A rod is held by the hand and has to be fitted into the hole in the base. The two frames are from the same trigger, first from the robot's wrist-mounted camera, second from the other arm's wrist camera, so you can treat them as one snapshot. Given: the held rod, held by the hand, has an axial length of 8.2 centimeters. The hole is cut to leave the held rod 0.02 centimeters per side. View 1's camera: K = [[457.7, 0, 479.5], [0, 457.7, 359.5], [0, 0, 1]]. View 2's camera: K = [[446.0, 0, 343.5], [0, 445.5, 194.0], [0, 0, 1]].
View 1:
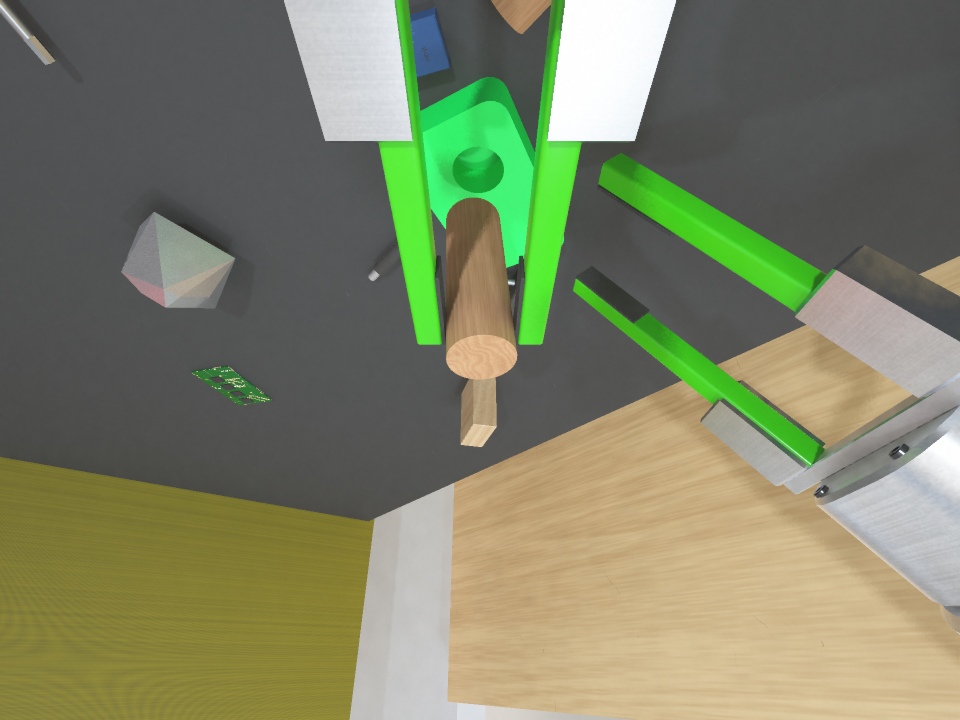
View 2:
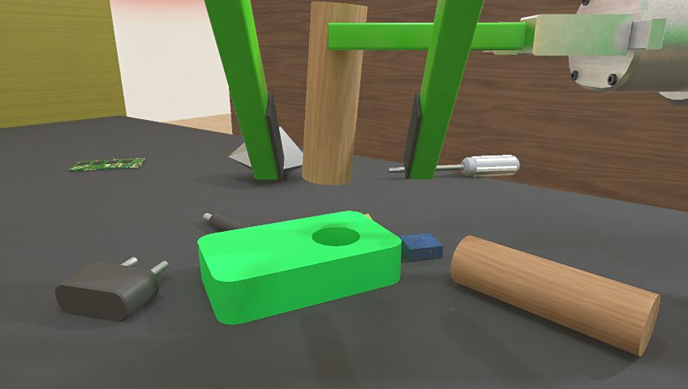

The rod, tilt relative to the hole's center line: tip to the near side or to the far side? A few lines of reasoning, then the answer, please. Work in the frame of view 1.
Tip at (473, 221)
50 mm back along its center line: (477, 295)
If it were straight, that would be at (472, 303)
The difference has a component of 7.2 px to the near side
At about 1.64 px/mm, that's 7.2 / 1.64 = 4.4 mm
Its tail end leans asin(4.4 / 50) = 5° that way, so its tip points to the far side
Answer: far side

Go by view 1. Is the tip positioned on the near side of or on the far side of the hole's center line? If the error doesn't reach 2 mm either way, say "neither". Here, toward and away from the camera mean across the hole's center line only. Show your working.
View 1: tip at (473, 221), hole at (478, 171)
View 2: tip at (326, 176), hole at (336, 236)
Let g be the gap along the axis, d the offset away from view 1's camera, and s the offset to the right in view 1
s ≈ -2.3 mm
In view 1 it looks 22.0 mm out along the axis: 0.56 g + 0.83 d + 0.01 s = 22.0
In view 2 it looks 30.6 mm out along the axis: 0.92 g + 0.02 d - 0.39 s = 30.6
Solving: g = 32.2 mm, d = 4.8 mm
Answer: far side

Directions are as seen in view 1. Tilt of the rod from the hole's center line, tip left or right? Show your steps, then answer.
Tip at (473, 221)
50 mm back along its center line: (477, 295)
If it were straight, that would be at (472, 303)
The difference has a component of 5.7 px right
At about 2.47 px/mm, that's 5.7 / 2.47 = 2.3 mm
Its tail end leans asin(2.3 / 50) = 3° that way, so its tip points left
Answer: left
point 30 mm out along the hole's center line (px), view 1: (478, 210)
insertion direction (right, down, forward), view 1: [0.00, -0.83, 0.55]
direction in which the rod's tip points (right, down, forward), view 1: [-0.05, -0.78, 0.62]
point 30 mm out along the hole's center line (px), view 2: (335, 182)
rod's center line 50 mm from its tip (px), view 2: (333, 77)
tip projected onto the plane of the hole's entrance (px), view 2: (327, 234)
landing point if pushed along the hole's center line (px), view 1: (473, 179)

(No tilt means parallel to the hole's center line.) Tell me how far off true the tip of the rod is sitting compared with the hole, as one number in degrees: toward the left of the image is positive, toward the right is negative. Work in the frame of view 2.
5°
